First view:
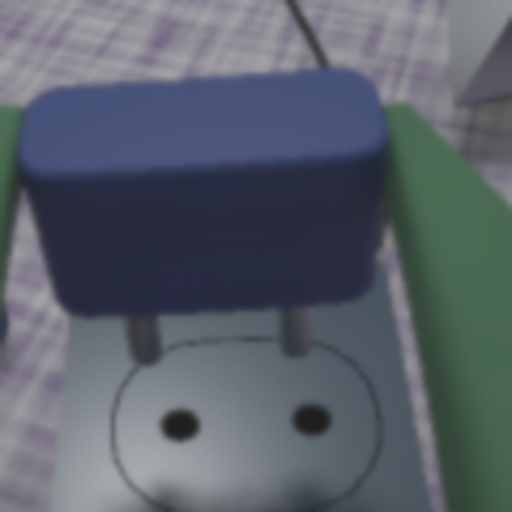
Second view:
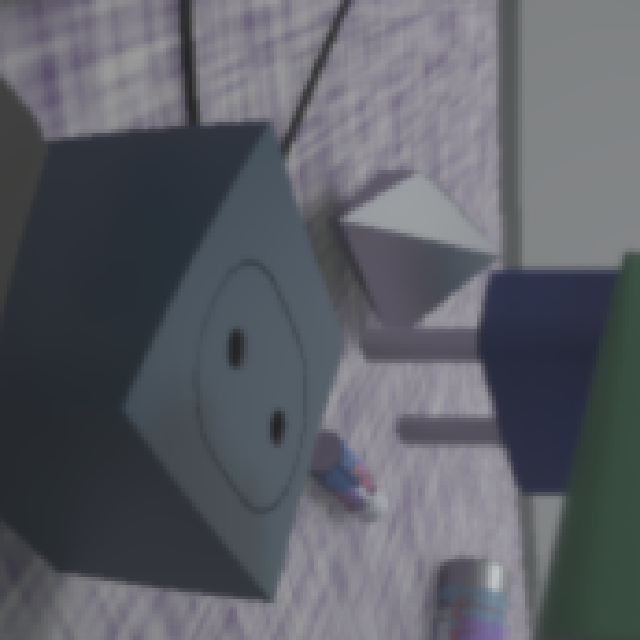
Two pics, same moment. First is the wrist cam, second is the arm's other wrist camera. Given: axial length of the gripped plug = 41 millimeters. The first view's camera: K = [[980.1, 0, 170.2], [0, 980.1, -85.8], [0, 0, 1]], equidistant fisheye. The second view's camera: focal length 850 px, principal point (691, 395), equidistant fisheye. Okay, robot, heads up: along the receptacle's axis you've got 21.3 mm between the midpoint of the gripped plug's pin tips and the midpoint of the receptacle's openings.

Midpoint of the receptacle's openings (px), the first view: (246, 423)
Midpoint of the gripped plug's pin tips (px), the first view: (221, 352)
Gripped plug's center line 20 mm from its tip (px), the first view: (212, 253)
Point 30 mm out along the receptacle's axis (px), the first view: (249, 301)
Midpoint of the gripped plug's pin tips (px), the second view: (383, 390)
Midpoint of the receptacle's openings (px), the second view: (258, 390)
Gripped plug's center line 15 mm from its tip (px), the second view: (487, 391)
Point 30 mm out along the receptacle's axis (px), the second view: (449, 398)
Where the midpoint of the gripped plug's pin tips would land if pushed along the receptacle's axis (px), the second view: (247, 384)
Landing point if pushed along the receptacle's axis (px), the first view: (222, 433)
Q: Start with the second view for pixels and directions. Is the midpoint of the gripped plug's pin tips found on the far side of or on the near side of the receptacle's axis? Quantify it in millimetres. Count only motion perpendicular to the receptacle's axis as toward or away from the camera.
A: Near side, 3.8 mm
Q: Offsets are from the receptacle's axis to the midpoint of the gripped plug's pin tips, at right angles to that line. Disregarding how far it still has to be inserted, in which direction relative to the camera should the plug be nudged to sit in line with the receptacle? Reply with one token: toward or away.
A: away
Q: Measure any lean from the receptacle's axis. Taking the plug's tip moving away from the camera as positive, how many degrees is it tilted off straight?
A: 2°
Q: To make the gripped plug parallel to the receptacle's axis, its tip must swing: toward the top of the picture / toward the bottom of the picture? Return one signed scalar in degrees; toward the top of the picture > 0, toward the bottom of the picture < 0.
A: 2
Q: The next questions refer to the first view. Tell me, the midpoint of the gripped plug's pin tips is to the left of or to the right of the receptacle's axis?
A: Left
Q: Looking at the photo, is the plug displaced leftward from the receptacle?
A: Yes
